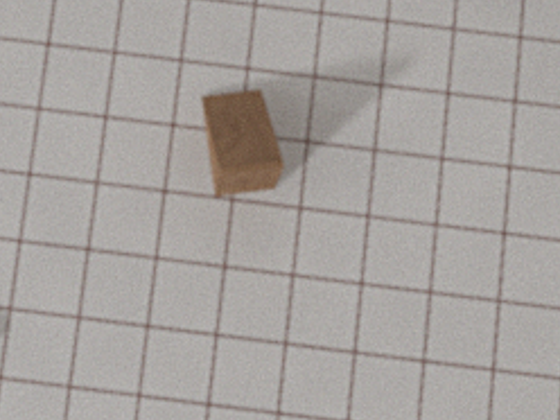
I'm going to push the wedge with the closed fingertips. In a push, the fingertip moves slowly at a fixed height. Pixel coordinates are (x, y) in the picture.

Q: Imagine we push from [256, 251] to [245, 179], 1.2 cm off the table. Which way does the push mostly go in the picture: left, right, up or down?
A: up

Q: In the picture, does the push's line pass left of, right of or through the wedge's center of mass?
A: Through it

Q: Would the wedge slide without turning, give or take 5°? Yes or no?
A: Yes
